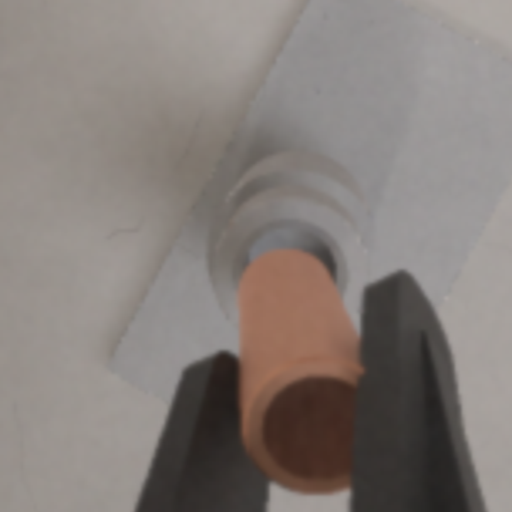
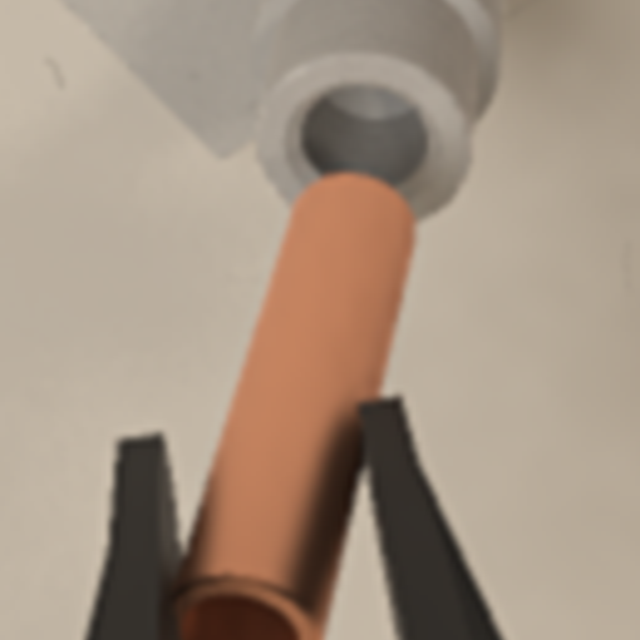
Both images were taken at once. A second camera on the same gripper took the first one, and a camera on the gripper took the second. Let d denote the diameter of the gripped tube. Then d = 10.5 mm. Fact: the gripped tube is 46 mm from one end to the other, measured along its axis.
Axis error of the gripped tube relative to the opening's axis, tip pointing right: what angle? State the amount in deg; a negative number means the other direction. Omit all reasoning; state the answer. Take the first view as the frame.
-4.6
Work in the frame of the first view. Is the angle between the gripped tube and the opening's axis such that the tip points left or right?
Left
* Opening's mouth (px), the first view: (290, 275)
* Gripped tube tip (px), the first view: (286, 295)
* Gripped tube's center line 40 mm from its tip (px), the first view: (313, 405)
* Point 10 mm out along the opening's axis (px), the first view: (287, 292)
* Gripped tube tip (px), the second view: (353, 227)
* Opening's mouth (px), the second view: (362, 147)
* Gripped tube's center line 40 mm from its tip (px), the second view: (258, 577)
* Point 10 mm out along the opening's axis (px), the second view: (352, 218)
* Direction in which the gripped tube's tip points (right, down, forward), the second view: [0.16, -0.51, 0.85]
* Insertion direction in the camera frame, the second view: [0.09, -0.54, 0.84]
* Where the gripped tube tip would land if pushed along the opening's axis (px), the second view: (364, 147)
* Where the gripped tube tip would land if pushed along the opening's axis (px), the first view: (289, 276)
